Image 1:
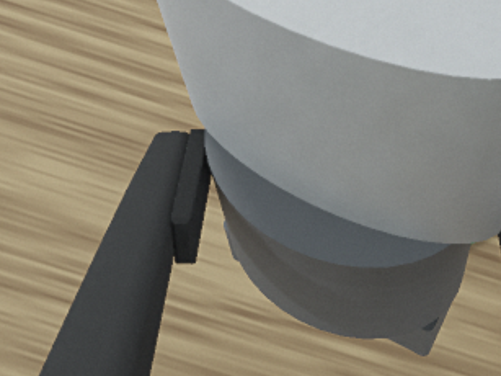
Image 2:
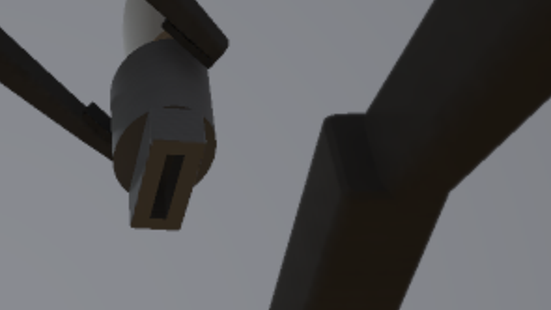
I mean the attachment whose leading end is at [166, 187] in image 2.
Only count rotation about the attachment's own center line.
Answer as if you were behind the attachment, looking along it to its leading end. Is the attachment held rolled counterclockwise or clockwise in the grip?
Clockwise
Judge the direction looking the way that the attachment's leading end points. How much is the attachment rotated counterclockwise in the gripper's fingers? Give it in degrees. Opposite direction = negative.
-27
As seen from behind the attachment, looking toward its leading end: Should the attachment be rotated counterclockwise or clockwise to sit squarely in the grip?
Counterclockwise
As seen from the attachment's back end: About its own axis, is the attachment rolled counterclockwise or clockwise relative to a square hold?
Clockwise
